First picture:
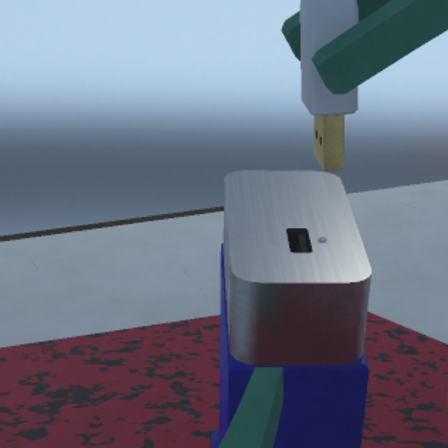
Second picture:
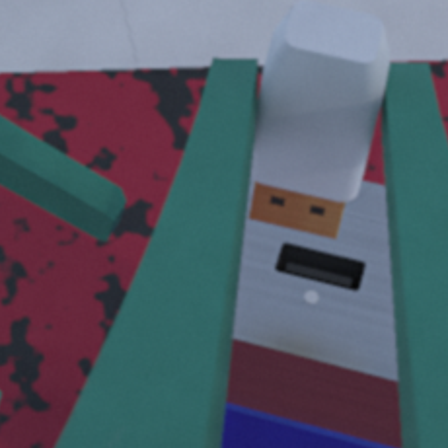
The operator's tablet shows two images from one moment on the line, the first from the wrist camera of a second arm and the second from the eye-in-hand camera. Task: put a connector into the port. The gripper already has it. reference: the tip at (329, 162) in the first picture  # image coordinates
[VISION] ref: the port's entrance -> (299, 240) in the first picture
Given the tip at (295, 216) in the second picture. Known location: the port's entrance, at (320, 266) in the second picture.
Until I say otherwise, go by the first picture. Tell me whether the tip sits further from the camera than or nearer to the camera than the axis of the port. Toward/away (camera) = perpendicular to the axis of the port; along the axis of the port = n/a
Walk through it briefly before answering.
The first picture: tip at (329, 162), port at (299, 240)
The second picture: tip at (295, 216), port at (320, 266)
Let g be the gap along the axis, d the offset away from the first picture's camera, and s the offset to the right in the first picture
s ≈ 5.5 mm
In the first picture it looks 17.0 mm out along the axis: 0.9 g + 0.44 d - 0.01 s = 17.0
In the second picture it looks -3.8 mm across the axis (right is positive): 0.95 d - 0.3 s = -3.8
Solving: g = 20.1 mm, d = -2.3 mm
=> Nearer
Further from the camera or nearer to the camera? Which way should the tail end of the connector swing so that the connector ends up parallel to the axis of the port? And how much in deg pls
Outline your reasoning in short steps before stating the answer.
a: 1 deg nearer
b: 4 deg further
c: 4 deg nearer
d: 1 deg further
Tip at (329, 162)
30 mm back along its center line: (328, 17)
If it were straight, that would be at (339, 19)
The difference has a component of 2.5 px further from the camera
At about 1.21 px/mm, that's 2.5 / 1.21 = 2.1 mm
Its tail end leans asin(2.1 / 30) = 4° that way, so its tip points nearer to the camera
=> c
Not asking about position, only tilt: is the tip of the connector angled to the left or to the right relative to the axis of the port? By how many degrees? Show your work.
Tip at (329, 162)
30 mm back along its center line: (328, 17)
If it were straight, that would be at (339, 19)
The difference has a component of 10.7 px to the left
At about 4.99 px/mm, that's 10.7 / 4.99 = 2.1 mm
Its tail end leans asin(2.1 / 30) = 4° that way, so its tip points to the right
=> 4 deg right
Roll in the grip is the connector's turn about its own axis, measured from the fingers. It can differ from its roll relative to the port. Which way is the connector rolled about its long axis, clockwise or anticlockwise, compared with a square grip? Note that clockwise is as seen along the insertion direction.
Clockwise
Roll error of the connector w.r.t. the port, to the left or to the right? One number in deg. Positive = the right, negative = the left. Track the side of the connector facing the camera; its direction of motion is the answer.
4
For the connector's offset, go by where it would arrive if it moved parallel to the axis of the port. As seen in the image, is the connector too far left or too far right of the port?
Too far right
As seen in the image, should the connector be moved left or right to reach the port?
Left
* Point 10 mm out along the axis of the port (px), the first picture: (301, 199)
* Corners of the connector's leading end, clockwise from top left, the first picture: (314, 155), (334, 153), (344, 170), (323, 171)
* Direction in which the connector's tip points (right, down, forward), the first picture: [0.02, 0.88, 0.48]
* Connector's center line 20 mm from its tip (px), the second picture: (314, 125)
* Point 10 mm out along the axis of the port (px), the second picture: (323, 230)
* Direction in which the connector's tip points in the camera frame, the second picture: [-0.08, 0.65, 0.75]
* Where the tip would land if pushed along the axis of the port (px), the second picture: (291, 291)
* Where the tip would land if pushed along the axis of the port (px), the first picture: (322, 246)
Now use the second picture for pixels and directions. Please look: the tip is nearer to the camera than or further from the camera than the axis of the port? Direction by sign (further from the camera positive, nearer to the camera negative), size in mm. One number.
-4.5
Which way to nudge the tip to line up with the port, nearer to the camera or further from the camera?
Further
